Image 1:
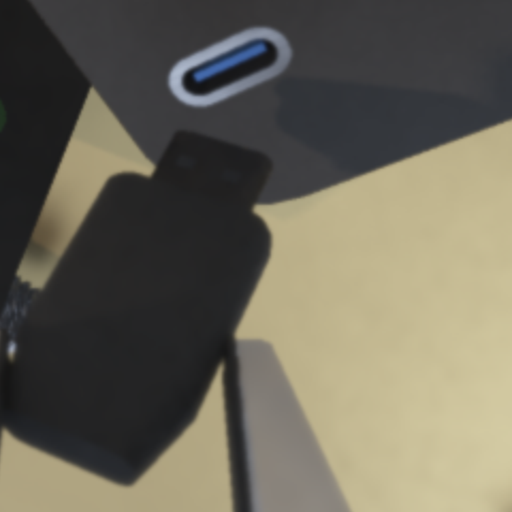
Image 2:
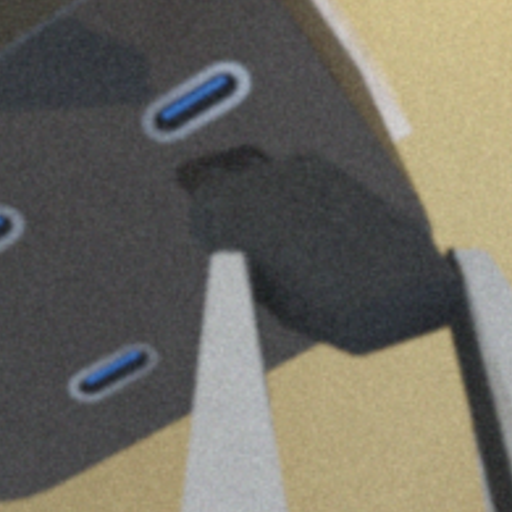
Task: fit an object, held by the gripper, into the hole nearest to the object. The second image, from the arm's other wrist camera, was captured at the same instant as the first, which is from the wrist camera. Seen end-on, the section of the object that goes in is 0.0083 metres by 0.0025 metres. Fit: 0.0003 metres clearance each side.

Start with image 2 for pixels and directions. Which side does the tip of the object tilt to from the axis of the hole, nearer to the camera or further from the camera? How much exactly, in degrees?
Further, 6°
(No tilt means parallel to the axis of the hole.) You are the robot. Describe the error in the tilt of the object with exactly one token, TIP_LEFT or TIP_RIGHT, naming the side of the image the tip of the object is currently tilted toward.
TIP_LEFT
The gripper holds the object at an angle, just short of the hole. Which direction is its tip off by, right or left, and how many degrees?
Left, 20 degrees
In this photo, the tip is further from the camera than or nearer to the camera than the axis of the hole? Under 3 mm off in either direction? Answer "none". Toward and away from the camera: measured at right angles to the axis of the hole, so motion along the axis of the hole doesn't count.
none
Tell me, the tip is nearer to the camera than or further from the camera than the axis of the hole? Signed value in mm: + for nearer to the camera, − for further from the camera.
+0.9
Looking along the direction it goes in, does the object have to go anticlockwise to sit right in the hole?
Yes
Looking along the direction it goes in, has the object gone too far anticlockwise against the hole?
No
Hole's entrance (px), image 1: (228, 67)
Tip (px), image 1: (223, 149)
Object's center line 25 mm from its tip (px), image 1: (85, 411)
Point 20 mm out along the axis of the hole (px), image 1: (213, 222)
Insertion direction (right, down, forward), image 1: [0.18, -0.65, 0.73]
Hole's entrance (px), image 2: (195, 102)
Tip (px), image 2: (215, 164)
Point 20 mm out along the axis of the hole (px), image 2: (241, 244)
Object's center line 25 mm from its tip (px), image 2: (381, 298)
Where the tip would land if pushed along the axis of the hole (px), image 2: (193, 95)
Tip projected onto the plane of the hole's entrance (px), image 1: (230, 76)
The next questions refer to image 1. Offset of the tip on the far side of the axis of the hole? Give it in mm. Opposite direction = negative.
+0.9
